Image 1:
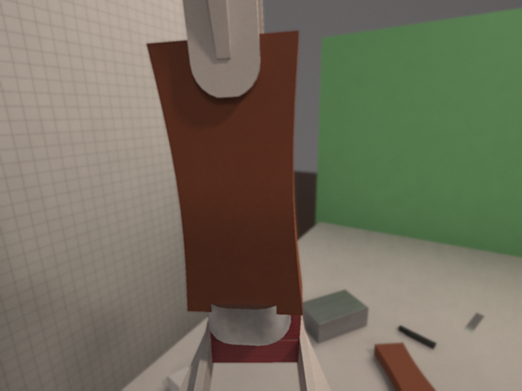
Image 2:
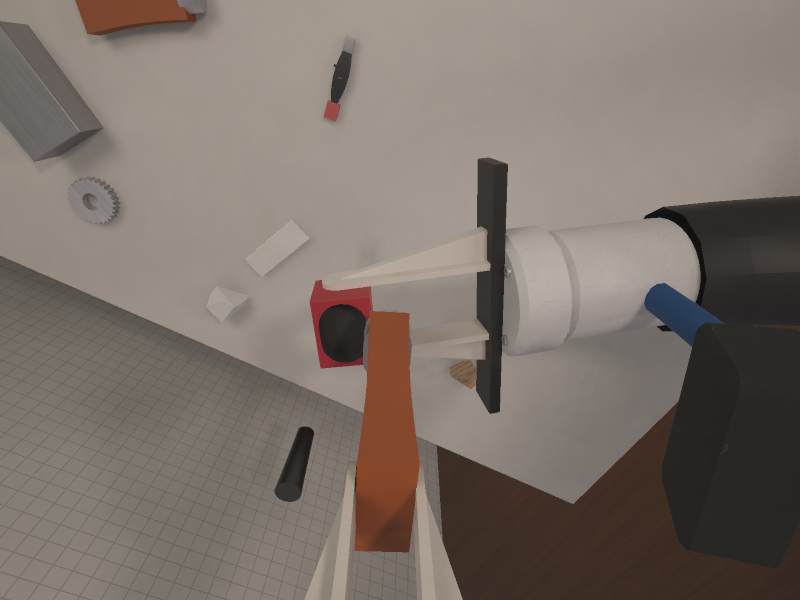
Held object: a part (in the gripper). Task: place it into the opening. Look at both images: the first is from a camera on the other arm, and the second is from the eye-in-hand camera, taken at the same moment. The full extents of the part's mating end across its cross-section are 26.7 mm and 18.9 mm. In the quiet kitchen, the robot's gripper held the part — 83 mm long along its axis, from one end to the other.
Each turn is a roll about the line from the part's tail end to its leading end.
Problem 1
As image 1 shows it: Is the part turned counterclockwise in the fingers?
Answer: No
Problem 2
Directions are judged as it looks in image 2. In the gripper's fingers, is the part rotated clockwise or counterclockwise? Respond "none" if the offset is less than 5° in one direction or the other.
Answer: none
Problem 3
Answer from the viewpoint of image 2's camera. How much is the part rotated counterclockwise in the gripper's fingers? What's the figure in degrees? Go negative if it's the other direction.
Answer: -2.6
